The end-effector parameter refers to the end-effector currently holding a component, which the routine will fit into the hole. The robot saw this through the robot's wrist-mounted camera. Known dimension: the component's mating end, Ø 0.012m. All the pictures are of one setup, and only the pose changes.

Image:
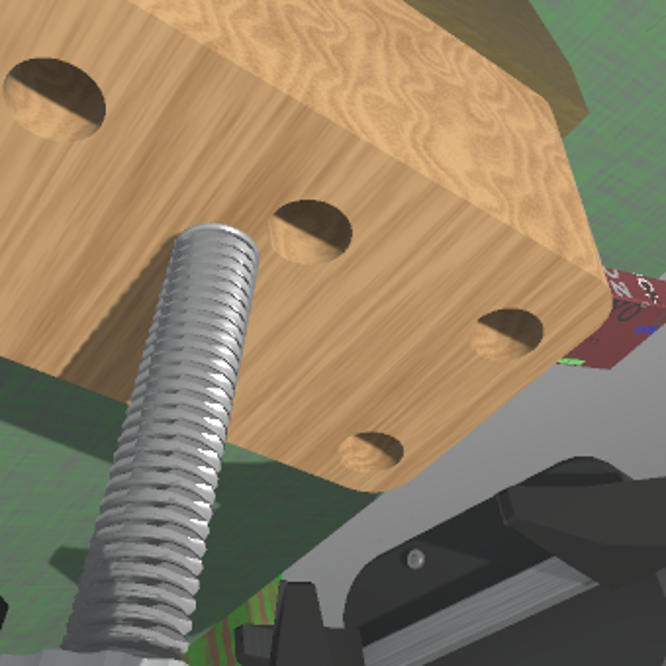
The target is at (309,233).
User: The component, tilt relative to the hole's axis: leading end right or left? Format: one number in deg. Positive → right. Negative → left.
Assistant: 2
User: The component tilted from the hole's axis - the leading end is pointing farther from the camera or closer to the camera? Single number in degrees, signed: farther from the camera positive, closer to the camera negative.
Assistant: -6
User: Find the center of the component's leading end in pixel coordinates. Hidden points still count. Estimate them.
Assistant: (218,250)
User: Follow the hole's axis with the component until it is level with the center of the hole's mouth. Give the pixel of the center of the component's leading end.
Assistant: (220,237)
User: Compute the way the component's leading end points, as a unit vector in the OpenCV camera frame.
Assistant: [0.00, -0.69, 0.72]
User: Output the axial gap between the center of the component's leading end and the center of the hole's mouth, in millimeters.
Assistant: 2.7

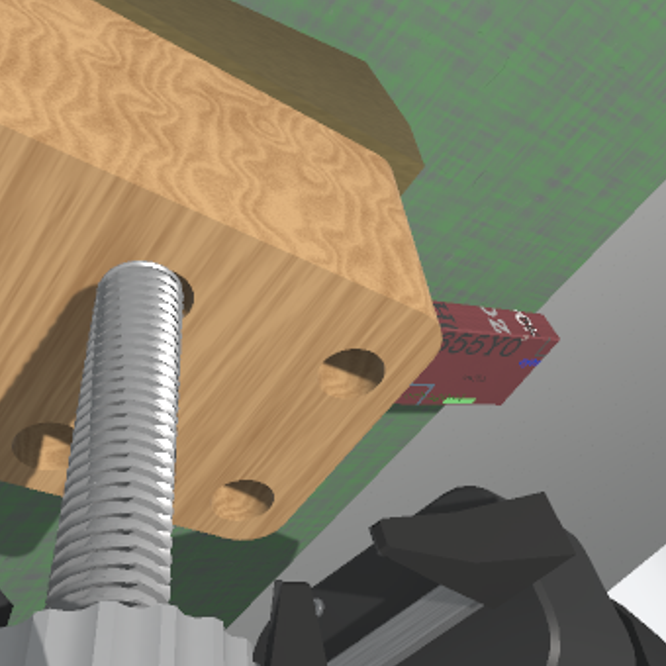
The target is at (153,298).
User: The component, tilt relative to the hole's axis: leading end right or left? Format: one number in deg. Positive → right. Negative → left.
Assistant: -1
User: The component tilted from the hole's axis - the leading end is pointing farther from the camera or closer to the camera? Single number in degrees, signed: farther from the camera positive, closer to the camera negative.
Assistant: 0
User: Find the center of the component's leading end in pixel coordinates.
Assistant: (140,290)
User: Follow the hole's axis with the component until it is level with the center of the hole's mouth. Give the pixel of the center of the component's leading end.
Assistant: (144,259)
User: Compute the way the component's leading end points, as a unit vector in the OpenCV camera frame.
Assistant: [-0.20, -0.56, 0.80]
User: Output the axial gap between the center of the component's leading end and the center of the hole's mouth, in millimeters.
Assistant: 7.3

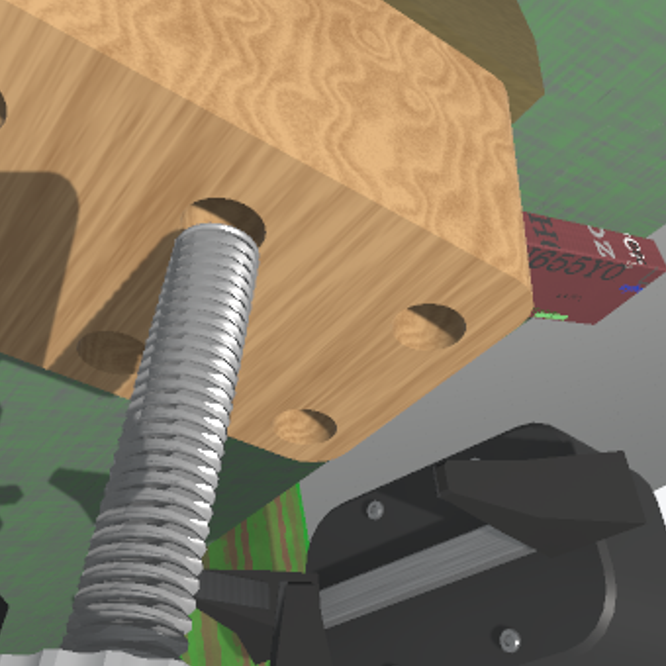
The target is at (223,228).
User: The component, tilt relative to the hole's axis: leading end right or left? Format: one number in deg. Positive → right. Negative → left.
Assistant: 0
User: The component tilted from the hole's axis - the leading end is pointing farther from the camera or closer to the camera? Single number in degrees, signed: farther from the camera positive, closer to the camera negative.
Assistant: 0
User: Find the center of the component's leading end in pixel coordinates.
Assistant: (218,250)
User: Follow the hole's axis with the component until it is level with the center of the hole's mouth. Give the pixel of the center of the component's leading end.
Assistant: (223,228)
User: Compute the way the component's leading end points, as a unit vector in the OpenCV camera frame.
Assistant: [0.00, -0.69, 0.72]
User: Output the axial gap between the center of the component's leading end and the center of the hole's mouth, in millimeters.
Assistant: 4.3

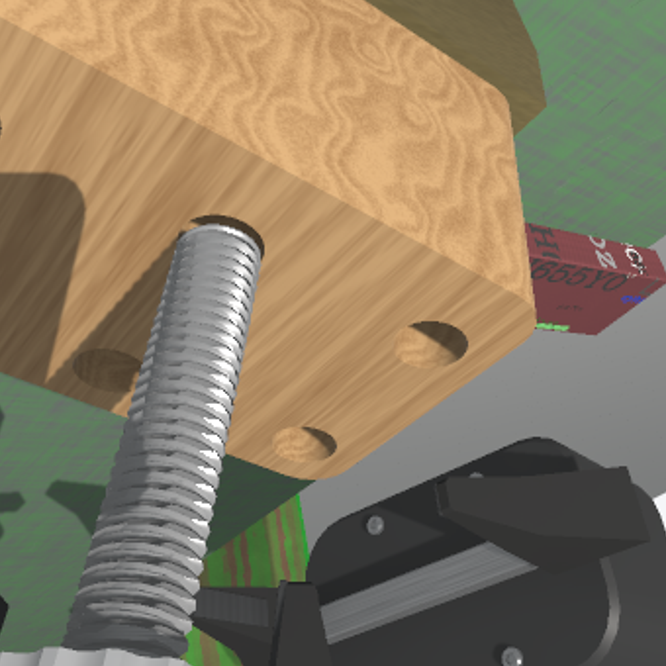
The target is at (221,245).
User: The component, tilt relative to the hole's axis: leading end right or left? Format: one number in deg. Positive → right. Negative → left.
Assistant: 0
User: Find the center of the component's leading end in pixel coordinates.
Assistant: (219,252)
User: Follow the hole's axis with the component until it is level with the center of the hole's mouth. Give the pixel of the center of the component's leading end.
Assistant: (221,245)
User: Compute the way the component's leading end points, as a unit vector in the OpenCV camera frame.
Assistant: [0.00, -0.69, 0.72]
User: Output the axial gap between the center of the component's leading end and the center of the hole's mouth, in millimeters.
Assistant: 1.2

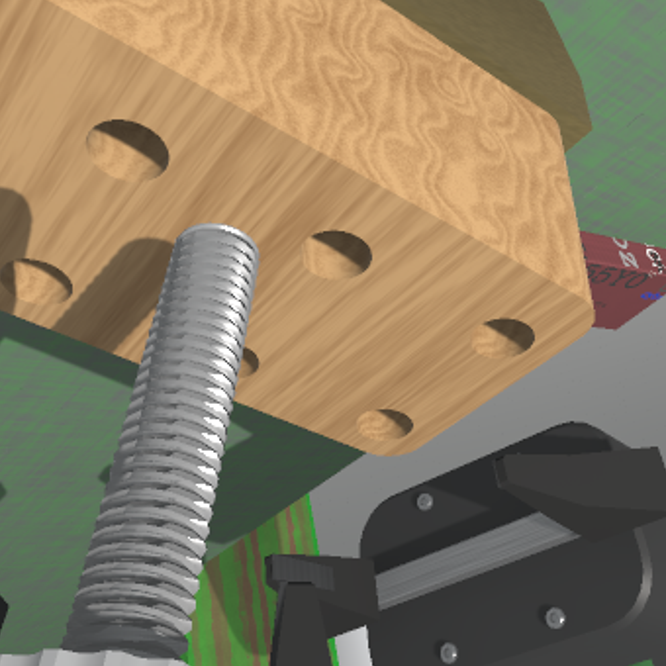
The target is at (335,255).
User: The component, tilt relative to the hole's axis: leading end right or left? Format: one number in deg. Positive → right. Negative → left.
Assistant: 0
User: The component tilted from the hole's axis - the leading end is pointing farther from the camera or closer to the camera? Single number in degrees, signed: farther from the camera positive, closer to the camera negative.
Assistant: 0
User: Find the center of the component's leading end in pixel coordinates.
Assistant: (218,250)
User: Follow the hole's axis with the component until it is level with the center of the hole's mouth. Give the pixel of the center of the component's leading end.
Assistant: (236,173)
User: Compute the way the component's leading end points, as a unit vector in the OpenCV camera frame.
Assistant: [0.00, -0.69, 0.72]
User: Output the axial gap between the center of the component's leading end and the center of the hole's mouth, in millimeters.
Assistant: 16.2

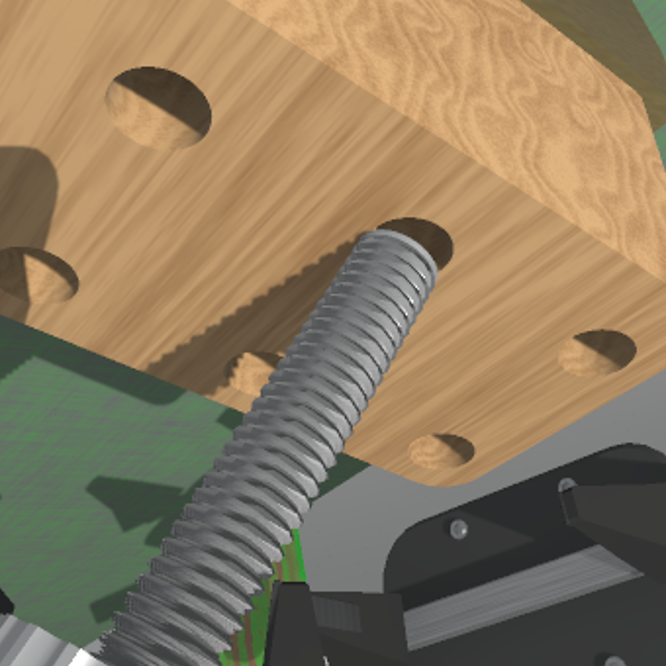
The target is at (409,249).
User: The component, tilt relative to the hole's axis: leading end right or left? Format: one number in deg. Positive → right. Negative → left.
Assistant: 25
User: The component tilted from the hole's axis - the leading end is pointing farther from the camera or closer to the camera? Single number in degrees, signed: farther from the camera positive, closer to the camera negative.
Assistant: -5
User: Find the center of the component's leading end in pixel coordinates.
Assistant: (399,258)
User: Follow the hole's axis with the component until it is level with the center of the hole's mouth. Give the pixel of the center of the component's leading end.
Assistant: (399,245)
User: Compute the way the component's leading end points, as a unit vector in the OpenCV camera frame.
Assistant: [0.42, -0.68, 0.61]
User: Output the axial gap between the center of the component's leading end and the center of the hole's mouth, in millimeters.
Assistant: 2.4

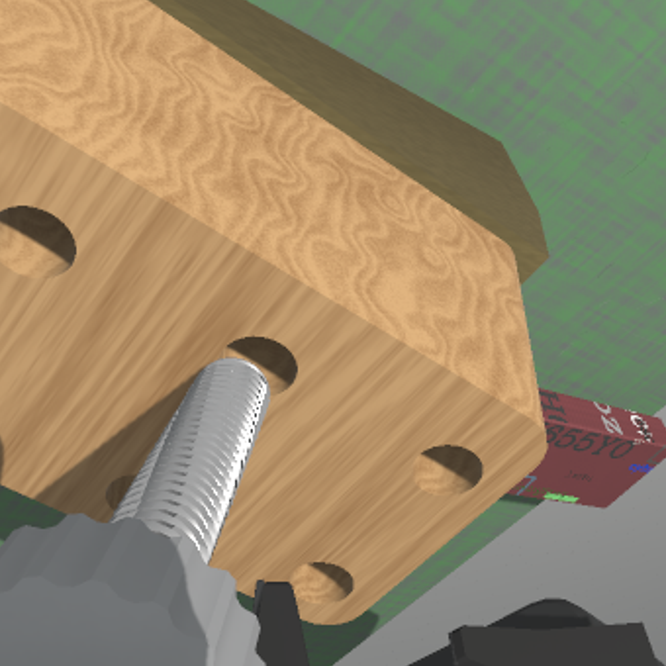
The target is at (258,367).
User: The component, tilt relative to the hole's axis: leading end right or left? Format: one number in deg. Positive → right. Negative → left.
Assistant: 5
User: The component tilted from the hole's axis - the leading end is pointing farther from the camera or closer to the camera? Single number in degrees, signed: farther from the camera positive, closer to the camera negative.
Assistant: 18
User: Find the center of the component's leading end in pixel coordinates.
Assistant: (232,391)
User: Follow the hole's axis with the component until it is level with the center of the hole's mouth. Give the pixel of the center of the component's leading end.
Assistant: (235,382)
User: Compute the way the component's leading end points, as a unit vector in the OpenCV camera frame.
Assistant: [-0.02, -0.21, 0.98]
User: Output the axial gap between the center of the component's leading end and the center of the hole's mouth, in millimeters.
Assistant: 2.2
